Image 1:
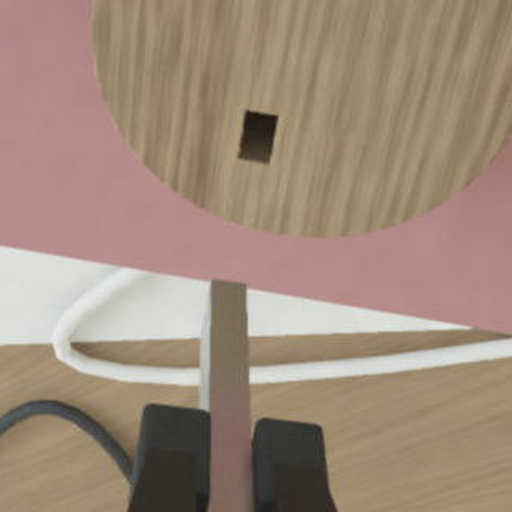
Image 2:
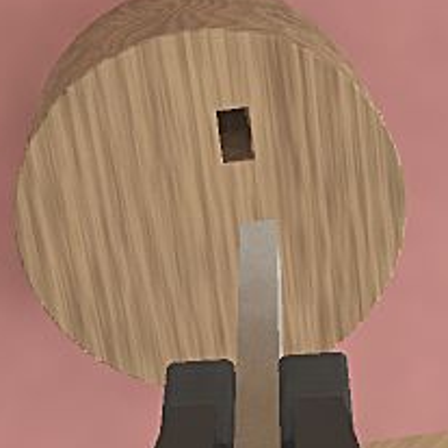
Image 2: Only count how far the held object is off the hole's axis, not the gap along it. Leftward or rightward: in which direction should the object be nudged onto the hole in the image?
Leftward
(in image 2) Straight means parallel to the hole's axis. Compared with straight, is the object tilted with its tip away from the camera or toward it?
It's tilted with its tip toward the camera.
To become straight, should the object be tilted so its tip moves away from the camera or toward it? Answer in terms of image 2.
It should be tilted so its tip moves away from the camera.
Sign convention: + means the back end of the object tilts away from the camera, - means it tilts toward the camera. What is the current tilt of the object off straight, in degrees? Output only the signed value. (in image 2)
+7.0
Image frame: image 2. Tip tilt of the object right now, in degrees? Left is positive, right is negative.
-6.2°
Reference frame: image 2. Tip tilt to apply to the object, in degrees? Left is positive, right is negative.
+6.2°
